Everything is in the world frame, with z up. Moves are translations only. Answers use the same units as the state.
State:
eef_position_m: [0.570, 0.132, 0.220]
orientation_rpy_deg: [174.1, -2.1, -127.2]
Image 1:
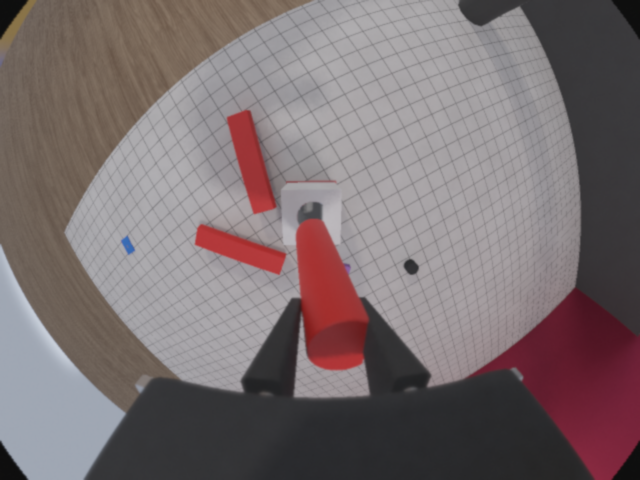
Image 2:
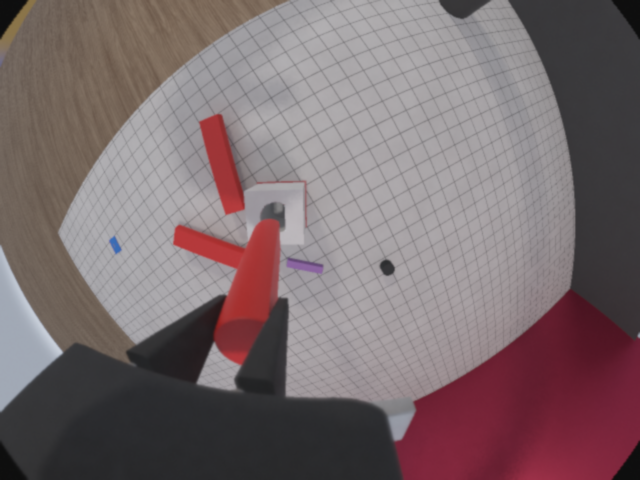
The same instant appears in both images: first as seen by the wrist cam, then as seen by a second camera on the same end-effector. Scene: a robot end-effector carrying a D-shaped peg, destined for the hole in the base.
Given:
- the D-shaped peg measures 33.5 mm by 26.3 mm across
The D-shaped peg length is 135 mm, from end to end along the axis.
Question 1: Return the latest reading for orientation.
[174.1, -2.1, -127.2]
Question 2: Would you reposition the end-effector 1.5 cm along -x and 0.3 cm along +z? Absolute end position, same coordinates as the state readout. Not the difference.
[0.555, 0.132, 0.223]
